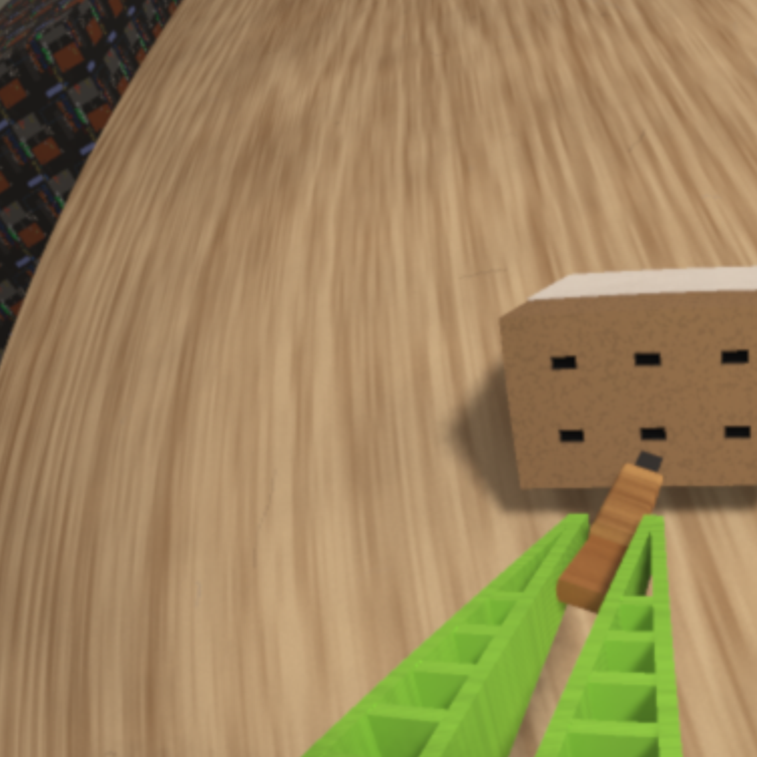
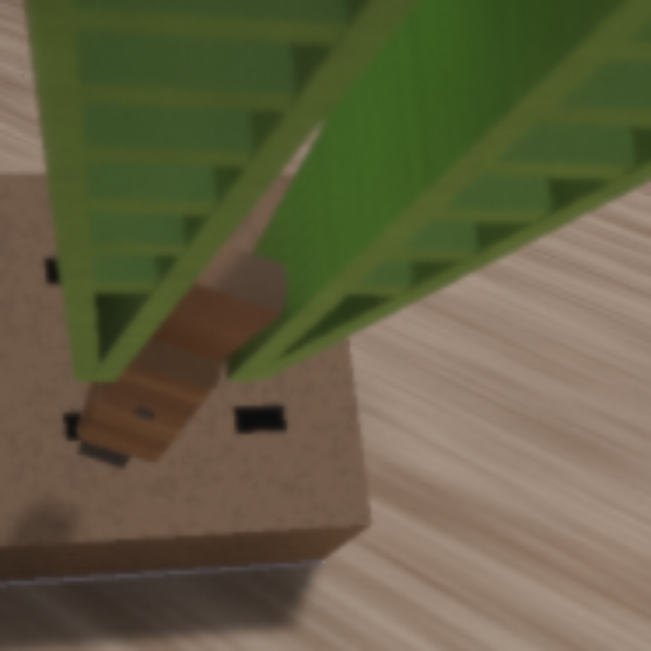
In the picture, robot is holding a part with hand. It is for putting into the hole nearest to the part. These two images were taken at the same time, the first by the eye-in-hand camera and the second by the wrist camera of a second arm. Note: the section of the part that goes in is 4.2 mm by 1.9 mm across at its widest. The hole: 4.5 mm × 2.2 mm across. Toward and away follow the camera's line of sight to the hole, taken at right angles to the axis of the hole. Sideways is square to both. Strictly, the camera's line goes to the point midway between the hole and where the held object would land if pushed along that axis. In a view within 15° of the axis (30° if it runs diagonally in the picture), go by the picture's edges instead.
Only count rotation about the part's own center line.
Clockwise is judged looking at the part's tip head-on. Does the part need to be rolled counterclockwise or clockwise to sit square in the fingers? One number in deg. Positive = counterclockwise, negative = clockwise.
-20

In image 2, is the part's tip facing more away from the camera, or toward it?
Away

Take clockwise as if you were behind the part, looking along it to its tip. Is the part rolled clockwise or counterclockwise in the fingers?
Clockwise
